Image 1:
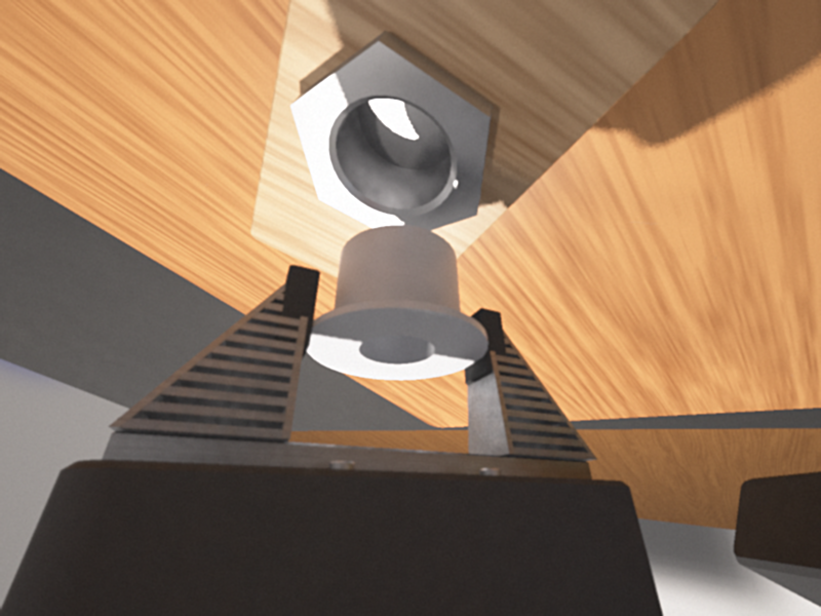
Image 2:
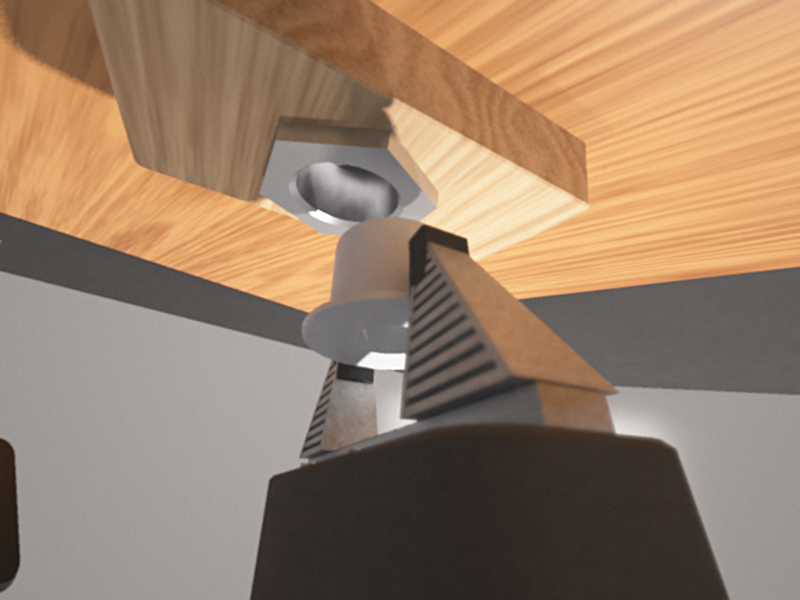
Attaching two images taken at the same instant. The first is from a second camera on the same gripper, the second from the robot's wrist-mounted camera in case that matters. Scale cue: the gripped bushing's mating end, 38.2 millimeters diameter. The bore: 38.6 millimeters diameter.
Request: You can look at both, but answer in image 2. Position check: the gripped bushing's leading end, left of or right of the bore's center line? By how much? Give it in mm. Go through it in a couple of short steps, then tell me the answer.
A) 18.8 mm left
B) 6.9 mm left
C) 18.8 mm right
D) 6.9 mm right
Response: Leading end at (392, 256), bore at (347, 200)
Gap along the axis ≈ 24.0 mm
Pushed straight in, it lands at (400, 194)
Its miss has a component of 51.7 px right
Scale that way ≈ 2.75 px/mm
Offset = 51.7 / 2.75 = 18.8 mm
Final answer: C

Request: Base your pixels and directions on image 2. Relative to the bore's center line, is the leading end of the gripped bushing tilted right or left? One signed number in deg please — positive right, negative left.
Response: -4

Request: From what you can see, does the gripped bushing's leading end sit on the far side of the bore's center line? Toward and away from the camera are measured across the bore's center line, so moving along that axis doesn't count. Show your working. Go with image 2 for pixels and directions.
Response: Image 2: leading end at (392, 256), bore at (347, 200)
Image 1: leading end at (398, 264), bore at (391, 164)
Let g be the gap along the axis, d the offset away from image 2's camera, and s the offset to the right in image 2
s ≈ 18.8 mm
In image 2 it looks 14.5 mm out along the axis: 0.85 g + 0.52 d - 0.04 s = 14.5
In image 1 it looks 14.5 mm across the axis (right is positive): -0.97 d + 0.26 s = 14.5
Solving: g = 24.0 mm, d = -9.9 mm
Final answer: No

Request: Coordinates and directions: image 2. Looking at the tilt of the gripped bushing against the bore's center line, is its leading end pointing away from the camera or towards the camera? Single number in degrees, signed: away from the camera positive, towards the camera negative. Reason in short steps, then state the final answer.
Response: If it were straight, the gripped bushing would be seen about 66° from end-on
It's seen about 54° from end-on
Its back end leans 66 - 54 = 12° towards the camera, so its leading end points away from the camera
Final answer: +12

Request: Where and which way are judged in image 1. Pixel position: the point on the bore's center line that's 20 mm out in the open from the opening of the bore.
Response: (374, 204)

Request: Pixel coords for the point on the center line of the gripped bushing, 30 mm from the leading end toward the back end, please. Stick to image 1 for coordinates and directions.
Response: (396, 348)

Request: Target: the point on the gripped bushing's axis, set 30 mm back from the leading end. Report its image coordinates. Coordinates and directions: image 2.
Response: (391, 338)

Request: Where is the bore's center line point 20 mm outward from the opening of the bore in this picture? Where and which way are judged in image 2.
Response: (338, 248)

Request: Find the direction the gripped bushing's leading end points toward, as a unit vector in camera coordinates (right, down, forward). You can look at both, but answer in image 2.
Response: [0.00, -0.87, 0.49]

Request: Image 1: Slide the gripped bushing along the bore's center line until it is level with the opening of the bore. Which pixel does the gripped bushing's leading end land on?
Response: (413, 216)

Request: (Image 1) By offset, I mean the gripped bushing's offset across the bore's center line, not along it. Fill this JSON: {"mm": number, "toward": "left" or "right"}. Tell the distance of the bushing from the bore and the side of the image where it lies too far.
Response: {"mm": 13.1, "toward": "right"}

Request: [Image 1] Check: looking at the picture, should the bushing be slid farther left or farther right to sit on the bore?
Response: Farther left
